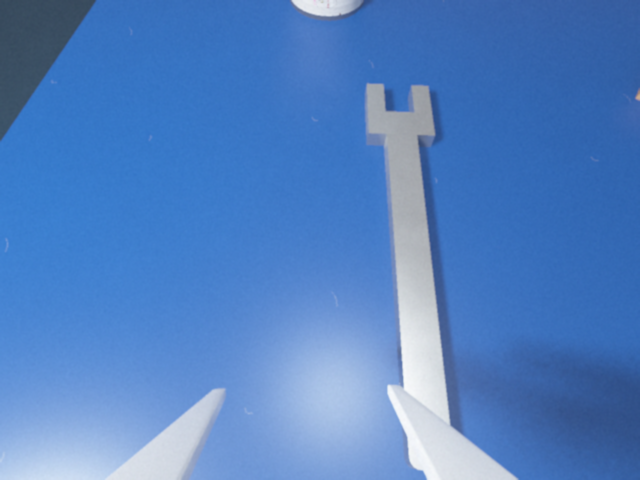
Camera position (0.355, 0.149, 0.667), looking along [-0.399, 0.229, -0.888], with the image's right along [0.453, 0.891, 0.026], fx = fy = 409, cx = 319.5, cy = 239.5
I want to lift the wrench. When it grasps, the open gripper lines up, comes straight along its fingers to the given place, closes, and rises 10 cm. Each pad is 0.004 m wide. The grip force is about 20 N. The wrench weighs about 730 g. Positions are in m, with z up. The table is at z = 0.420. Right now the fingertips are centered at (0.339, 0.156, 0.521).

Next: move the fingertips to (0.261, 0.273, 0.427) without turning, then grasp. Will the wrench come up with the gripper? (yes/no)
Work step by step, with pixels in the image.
Open fingertips: (370, 220) and (450, 220)
Their height above the table: 0.007 m
Way in: clear.
The fingers overlap it by 0.009 m from their tips.
Width at the pads: 0.022 m
Once gripped, the pads press on it head-on.
Weight: about 730 g
Center of mass: (407, 221)
The pads can hold that.
Answer: yes
